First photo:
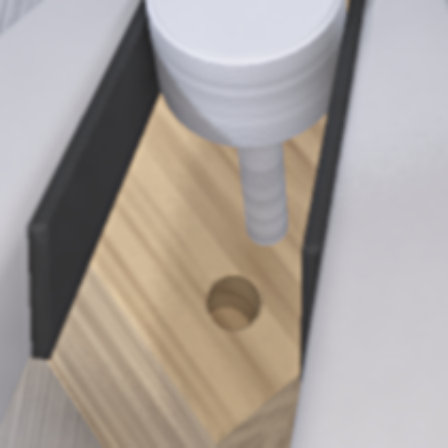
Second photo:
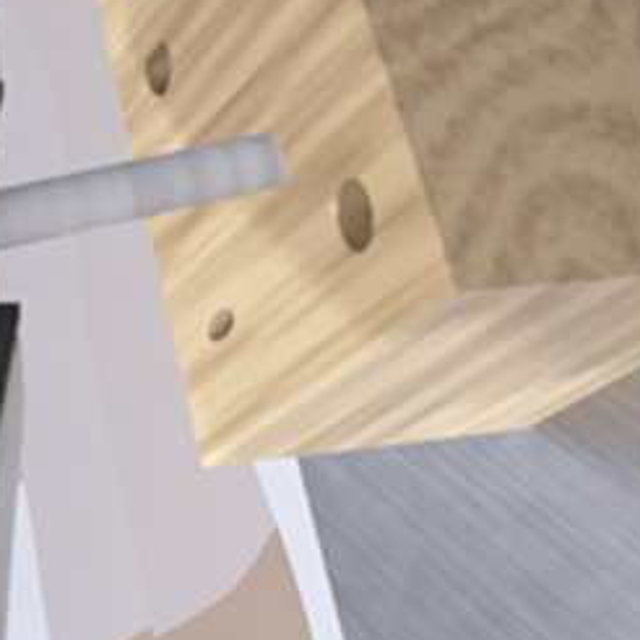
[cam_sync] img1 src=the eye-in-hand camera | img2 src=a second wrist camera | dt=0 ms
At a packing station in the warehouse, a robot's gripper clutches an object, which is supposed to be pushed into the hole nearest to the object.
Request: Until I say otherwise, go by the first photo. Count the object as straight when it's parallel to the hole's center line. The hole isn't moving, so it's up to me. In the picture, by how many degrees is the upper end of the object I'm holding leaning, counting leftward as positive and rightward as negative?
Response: 11.1°
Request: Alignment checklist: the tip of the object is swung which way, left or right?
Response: right
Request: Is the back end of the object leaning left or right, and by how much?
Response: Left, 11.1°
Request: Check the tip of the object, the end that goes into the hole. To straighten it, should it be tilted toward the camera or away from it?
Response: Away from it
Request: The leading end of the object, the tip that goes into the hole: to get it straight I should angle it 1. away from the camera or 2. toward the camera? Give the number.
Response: 1
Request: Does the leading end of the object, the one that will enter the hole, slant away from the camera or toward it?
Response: toward
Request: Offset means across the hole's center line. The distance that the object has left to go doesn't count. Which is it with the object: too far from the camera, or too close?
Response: Too far from the camera, 6 mm.
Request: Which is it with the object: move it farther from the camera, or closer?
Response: Move it closer to the camera, 6 mm.
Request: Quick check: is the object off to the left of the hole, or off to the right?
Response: It's off to the right.
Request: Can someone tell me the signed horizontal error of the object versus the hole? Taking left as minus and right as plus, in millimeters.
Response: +1 mm
